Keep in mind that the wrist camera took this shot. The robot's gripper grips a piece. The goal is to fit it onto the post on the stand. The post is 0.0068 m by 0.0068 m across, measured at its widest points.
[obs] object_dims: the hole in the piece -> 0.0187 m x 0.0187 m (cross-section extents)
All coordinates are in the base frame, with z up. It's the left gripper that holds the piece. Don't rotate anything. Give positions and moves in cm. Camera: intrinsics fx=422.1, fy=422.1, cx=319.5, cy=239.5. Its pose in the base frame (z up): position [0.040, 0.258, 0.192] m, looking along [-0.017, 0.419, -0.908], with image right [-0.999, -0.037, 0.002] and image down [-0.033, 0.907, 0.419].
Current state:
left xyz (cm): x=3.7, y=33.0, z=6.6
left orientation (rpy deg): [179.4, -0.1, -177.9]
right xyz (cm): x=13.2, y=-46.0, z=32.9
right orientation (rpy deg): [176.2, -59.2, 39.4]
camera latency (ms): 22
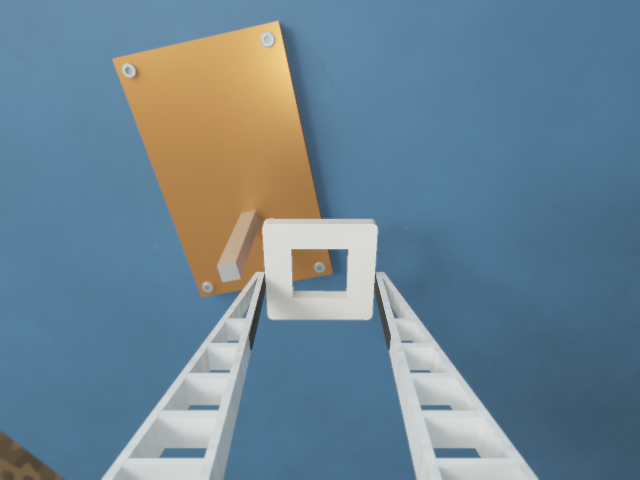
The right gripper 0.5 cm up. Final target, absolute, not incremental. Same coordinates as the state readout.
x=13.2, y=-46.0, z=33.4
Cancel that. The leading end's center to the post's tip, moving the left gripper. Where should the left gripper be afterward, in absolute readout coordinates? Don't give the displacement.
x=6.9, y=33.5, z=6.1
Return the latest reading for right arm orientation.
[176.2, -59.2, 39.4]
